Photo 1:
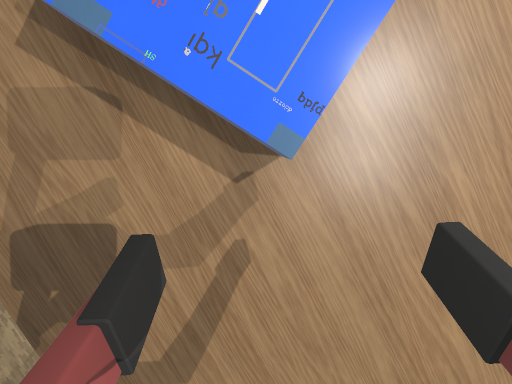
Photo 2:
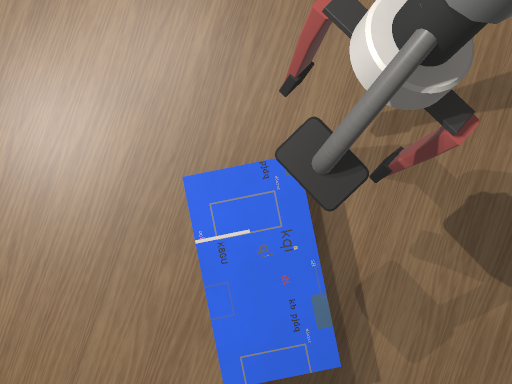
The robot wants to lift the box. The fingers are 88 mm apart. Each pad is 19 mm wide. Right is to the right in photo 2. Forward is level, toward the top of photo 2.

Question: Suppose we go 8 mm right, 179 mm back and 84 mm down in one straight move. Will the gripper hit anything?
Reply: Yes
